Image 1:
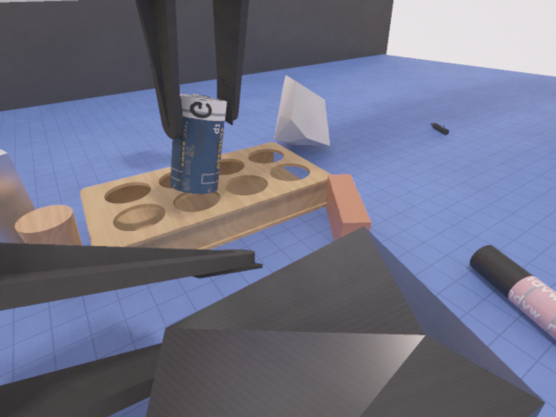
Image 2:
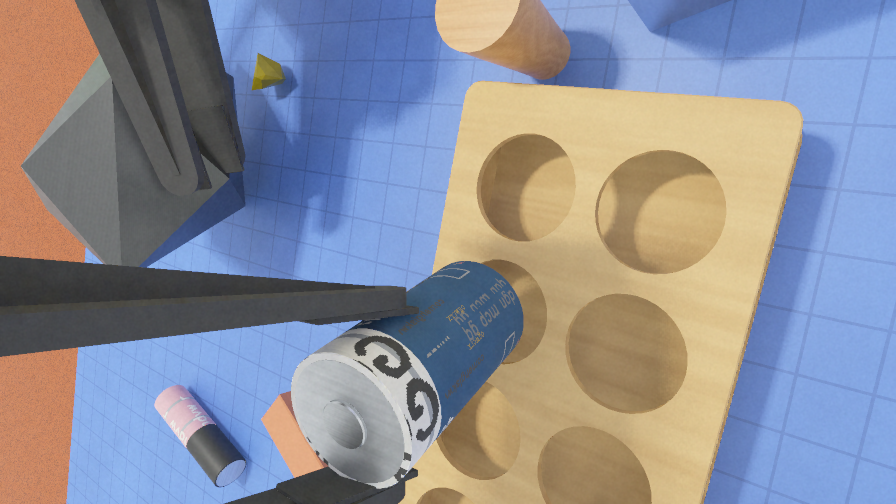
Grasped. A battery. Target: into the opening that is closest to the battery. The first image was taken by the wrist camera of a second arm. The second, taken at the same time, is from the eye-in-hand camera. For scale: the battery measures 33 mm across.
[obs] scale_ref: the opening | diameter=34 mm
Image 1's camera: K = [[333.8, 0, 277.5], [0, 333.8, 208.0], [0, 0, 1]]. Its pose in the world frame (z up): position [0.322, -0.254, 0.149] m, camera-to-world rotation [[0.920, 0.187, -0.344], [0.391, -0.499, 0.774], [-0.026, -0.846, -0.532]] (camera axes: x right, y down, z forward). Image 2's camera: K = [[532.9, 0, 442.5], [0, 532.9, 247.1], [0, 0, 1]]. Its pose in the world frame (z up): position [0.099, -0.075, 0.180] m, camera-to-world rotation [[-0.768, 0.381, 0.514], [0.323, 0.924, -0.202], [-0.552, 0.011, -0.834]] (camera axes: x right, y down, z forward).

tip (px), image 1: (194, 186)
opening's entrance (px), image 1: (196, 199)
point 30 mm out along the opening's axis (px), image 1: (190, 161)
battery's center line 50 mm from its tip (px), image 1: (199, 114)
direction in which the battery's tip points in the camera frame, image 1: [-0.15, 0.94, 0.32]
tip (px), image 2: (474, 311)
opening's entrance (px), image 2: (498, 311)
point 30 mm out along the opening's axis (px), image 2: (447, 323)
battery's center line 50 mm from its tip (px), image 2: (377, 396)
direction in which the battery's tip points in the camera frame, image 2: [0.50, -0.30, 0.82]
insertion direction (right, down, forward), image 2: [0.55, -0.01, 0.83]
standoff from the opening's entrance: 12 mm
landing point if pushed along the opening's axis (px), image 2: (492, 307)
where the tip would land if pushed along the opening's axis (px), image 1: (196, 201)
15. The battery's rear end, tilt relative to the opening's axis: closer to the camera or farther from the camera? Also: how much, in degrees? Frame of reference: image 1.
farther, 10 degrees
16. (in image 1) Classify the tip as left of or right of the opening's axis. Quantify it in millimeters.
0 mm
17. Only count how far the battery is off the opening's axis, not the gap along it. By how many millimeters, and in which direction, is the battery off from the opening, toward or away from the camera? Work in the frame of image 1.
3 mm toward the camera
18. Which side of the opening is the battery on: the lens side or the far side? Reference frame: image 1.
the lens side
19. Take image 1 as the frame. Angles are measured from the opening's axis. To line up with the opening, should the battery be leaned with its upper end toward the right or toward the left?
Its upper end should be leaned toward the left.
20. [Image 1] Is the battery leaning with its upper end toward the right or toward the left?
Its upper end is leaning toward the right.
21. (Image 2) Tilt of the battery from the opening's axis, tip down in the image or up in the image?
up
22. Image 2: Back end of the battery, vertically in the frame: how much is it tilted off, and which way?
17°, down
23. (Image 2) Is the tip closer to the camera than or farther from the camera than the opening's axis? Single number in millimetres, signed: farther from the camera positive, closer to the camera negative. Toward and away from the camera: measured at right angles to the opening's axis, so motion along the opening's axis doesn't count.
+2
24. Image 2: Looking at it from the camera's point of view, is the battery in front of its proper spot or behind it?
behind
